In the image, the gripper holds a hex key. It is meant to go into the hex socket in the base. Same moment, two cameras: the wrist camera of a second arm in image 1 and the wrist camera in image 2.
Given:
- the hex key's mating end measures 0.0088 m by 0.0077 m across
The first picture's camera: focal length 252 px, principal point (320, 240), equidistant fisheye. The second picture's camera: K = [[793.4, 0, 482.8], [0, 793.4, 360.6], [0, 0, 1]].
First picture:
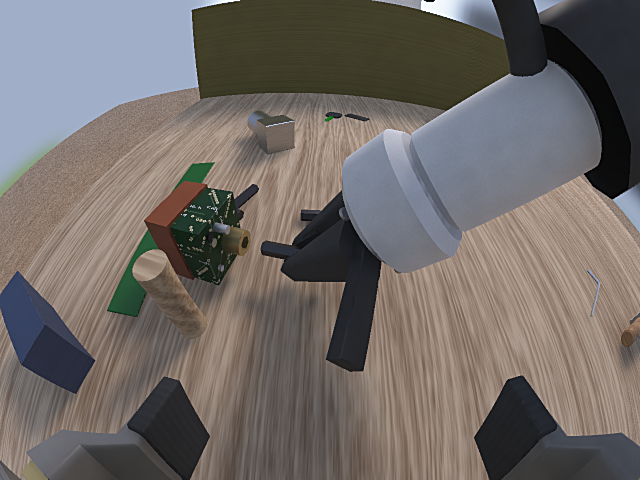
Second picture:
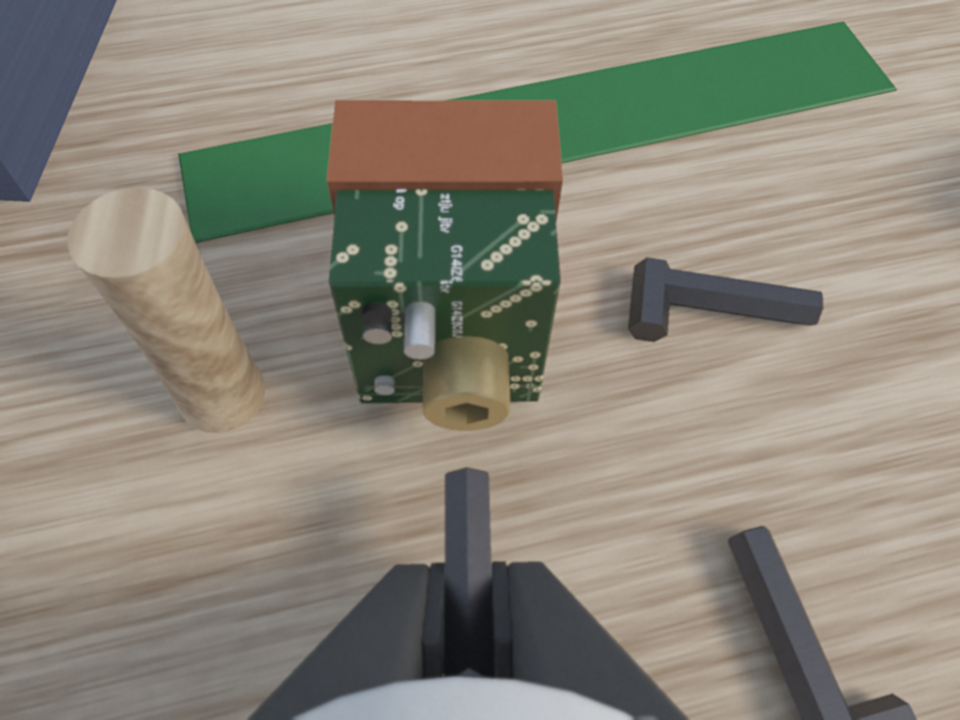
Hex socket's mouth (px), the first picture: (245, 243)
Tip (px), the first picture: (263, 247)
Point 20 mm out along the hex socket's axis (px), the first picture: (275, 250)
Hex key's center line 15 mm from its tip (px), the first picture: (287, 252)
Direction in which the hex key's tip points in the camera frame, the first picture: [-0.97, -0.17, 0.18]
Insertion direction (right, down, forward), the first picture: [-0.97, -0.21, 0.15]
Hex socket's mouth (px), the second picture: (466, 413)
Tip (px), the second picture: (467, 476)
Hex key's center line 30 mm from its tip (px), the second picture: (469, 655)
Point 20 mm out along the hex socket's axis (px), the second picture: (467, 520)
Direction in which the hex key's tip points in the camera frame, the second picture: [-0.02, -0.85, 0.53]
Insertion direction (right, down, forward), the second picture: [-0.02, -0.87, 0.49]
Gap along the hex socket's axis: 12 mm
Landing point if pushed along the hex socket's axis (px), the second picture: (466, 413)
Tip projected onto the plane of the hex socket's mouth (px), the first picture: (245, 243)

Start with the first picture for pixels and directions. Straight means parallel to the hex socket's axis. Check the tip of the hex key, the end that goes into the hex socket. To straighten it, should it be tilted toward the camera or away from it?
Toward the camera

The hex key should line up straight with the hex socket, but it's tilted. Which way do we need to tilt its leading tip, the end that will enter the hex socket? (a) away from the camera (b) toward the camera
b
